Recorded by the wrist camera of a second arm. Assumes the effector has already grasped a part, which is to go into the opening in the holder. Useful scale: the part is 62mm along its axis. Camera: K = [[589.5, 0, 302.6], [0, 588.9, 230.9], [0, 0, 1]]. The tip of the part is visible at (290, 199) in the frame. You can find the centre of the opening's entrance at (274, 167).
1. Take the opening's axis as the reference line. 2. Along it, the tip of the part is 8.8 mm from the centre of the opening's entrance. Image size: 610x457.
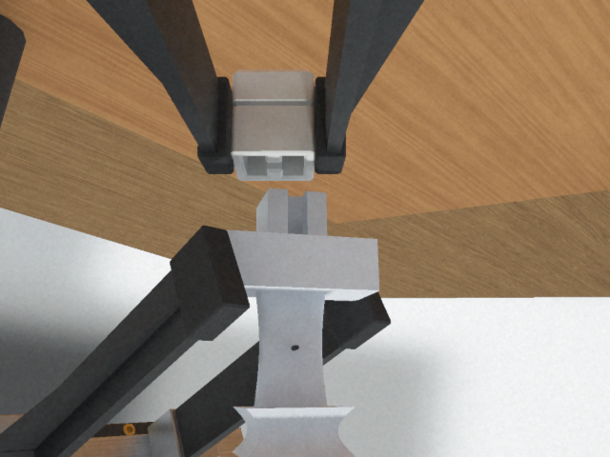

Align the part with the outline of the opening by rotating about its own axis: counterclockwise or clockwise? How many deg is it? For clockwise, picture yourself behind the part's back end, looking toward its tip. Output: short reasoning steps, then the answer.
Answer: Across its tip, its midline runs from (263, 197) to (316, 201)
Matched to the opening, that would run from (262, 199) to (317, 198)
So it's rolled about 15° clockwise
Answer: counterclockwise, 15°

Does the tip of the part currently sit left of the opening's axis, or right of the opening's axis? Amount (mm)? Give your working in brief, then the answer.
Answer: Tip at (290, 199), opening at (274, 167)
Gap along the axis ≈ 8.8 mm
Pushed straight in, it lands at (290, 167)
Its miss has a component of 16.0 px right
Scale that way ≈ 3.78 px/mm
Offset = 16.0 / 3.78 = 4.2 mm
Answer: right, 4.2 mm

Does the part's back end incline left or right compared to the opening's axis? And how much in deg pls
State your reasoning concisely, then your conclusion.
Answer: Tip at (290, 199)
50 mm back along its center line: (290, 398)
If it were straight, that would be at (290, 398)
The difference has a component of 0.4 px right
At about 4.2 px/mm, that's 0.4 / 4.2 = 0.1 mm
Its back end leans asin(0.1 / 50) = 0° that way
Answer: 0°

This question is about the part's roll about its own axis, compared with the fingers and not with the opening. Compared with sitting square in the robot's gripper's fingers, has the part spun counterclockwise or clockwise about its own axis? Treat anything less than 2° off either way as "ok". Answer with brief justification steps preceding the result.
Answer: Across its tip, its midline runs from (263, 197) to (316, 201)
Square in the fingers, that would run from (269, 192) to (309, 204)
So it's rolled about 30° counterclockwise
Answer: counterclockwise
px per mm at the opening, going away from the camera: 1.4
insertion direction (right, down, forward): [-0.01, -0.97, 0.26]
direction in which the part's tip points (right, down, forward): [-0.01, -0.96, 0.26]
